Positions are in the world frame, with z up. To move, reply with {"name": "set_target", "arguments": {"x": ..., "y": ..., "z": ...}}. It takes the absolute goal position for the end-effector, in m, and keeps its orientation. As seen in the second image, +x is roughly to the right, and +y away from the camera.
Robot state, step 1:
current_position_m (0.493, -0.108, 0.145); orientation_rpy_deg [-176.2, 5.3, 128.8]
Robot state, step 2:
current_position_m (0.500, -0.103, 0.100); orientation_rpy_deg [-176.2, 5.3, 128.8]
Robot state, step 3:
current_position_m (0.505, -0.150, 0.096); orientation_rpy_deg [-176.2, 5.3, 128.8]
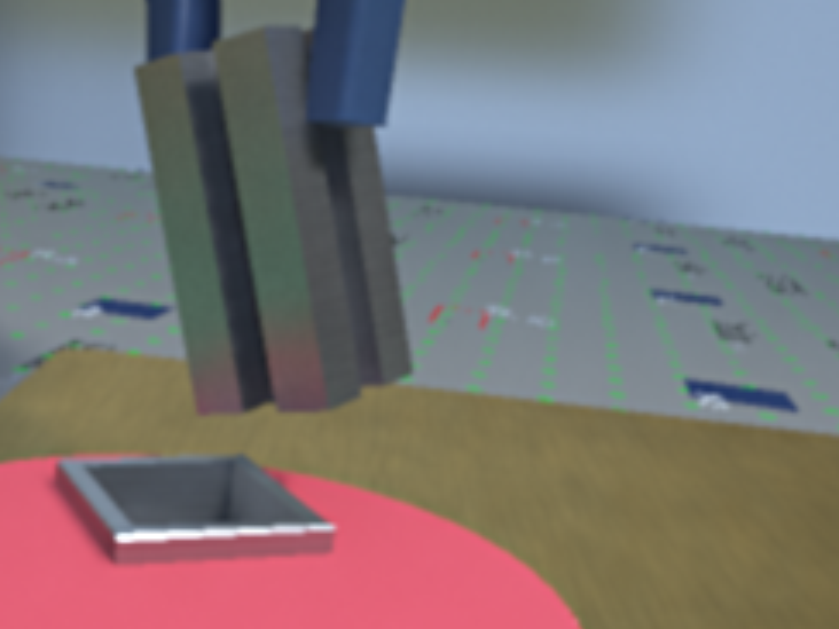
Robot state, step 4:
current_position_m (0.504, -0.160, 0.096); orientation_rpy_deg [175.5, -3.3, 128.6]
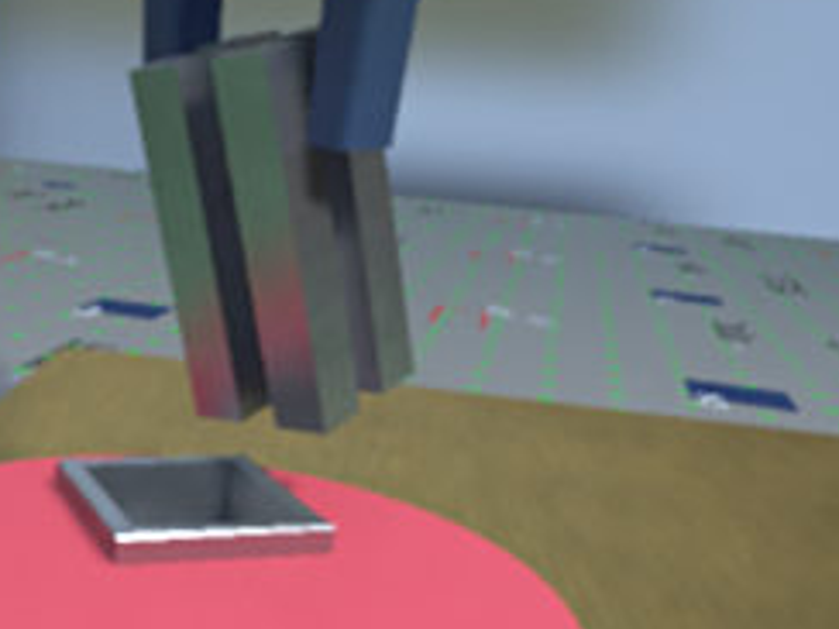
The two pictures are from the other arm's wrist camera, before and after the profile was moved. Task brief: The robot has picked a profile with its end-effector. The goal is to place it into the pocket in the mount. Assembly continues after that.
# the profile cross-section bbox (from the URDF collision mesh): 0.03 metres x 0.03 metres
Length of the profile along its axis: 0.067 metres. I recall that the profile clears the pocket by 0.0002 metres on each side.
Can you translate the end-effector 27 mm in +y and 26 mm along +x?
{"name": "set_target", "arguments": {"x": 0.530, "y": -0.133, "z": 0.096}}
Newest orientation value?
[175.5, -3.3, 128.6]
